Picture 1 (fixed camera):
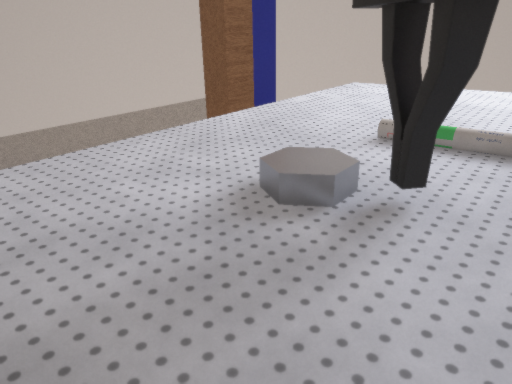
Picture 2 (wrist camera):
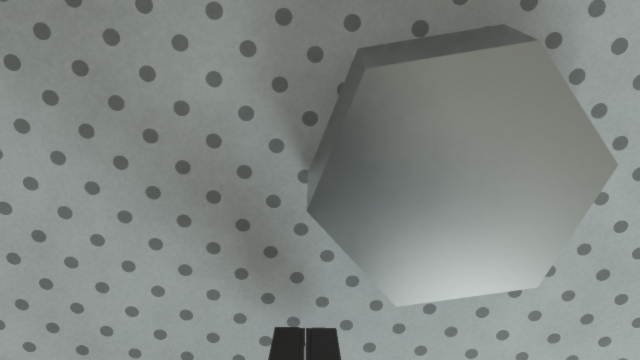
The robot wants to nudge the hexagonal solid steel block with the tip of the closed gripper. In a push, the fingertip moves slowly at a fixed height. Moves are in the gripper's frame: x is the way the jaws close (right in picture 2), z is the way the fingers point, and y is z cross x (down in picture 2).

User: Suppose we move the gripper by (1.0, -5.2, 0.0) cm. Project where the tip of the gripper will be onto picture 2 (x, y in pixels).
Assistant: (363, 135)

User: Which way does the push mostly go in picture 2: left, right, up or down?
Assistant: up

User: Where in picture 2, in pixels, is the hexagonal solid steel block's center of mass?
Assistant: (448, 169)

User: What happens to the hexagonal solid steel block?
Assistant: It slides, and turns clockwise by about 35° (seen from above).

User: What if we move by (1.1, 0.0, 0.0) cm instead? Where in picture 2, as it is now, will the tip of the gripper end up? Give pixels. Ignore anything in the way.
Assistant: (354, 350)
